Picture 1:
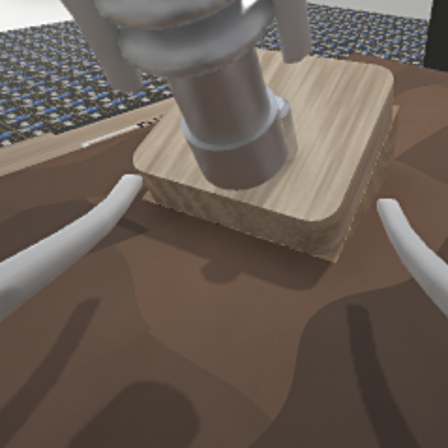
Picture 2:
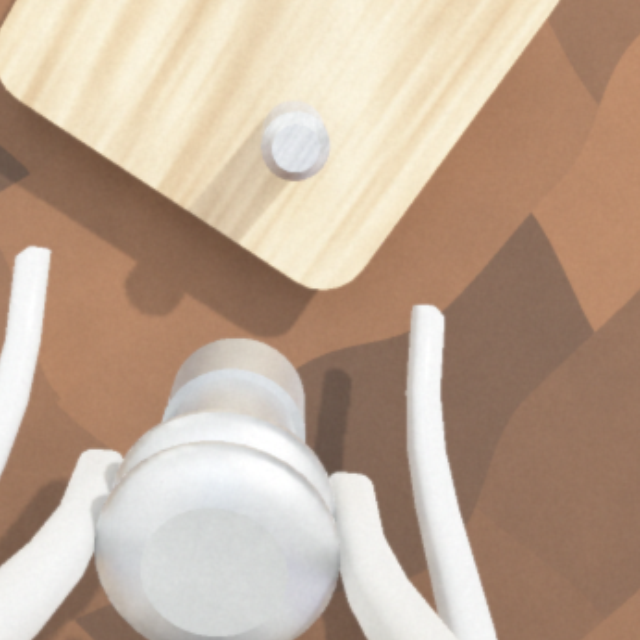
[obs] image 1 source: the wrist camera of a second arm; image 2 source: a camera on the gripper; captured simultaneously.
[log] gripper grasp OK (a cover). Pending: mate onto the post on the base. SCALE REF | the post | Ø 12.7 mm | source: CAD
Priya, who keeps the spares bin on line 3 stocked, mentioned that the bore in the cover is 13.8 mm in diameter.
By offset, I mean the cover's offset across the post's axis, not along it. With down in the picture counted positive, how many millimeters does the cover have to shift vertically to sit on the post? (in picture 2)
-41.0 mm

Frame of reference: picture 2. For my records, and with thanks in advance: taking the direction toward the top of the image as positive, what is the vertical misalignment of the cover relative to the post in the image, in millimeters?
-41.0 mm

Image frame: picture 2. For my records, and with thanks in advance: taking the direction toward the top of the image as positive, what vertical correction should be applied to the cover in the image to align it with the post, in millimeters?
+41.0 mm

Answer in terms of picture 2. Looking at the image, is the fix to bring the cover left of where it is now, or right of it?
The fix is to bring it right.

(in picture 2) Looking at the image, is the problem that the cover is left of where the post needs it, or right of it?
It's left of it.

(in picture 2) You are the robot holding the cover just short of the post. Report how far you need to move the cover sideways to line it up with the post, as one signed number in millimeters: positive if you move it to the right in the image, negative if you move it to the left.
+9.5 mm
